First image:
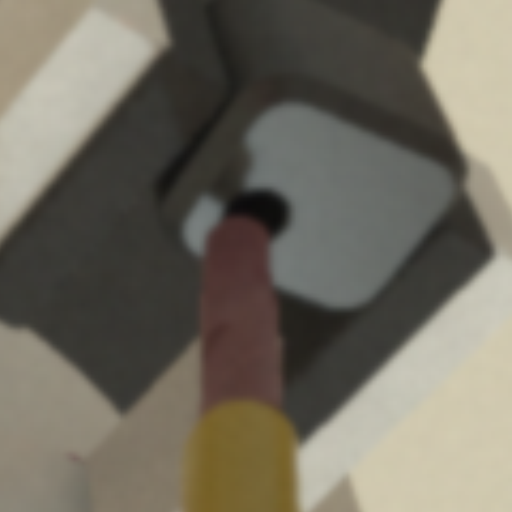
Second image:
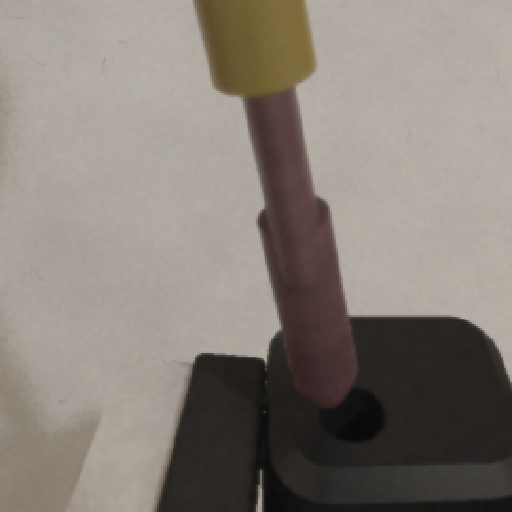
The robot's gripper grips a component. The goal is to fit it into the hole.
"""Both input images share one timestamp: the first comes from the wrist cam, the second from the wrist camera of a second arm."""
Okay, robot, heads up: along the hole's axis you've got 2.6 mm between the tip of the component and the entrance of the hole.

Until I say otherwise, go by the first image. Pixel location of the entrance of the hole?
(255, 217)
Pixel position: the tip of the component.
(236, 233)
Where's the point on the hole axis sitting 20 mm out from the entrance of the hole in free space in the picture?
(308, 392)
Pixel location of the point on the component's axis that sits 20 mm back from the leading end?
(238, 377)
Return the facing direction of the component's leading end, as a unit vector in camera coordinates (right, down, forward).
[0.03, -0.45, 0.89]
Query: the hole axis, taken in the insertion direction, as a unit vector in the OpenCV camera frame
[-0.14, -0.58, 0.80]
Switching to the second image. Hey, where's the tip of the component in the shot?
(328, 392)
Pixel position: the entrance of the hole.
(351, 411)
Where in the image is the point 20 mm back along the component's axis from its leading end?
(286, 179)
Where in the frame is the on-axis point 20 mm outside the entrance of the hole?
(379, 211)
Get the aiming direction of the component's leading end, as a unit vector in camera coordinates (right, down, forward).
[0.14, 0.90, 0.42]
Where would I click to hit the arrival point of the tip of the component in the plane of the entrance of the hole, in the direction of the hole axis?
(326, 415)
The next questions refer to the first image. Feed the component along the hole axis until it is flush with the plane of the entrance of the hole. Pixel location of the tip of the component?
(230, 212)
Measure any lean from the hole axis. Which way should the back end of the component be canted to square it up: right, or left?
It should be canted right.
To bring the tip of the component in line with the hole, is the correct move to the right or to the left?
Right
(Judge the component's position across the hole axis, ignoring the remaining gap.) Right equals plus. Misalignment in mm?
-1.8 mm
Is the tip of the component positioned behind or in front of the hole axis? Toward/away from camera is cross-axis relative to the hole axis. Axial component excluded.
In front
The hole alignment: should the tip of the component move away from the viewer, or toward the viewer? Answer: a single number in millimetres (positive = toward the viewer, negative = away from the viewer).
-1.2
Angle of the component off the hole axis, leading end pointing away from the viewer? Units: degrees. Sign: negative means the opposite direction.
11
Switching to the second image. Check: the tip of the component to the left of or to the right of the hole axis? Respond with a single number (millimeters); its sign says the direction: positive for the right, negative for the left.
-2.0
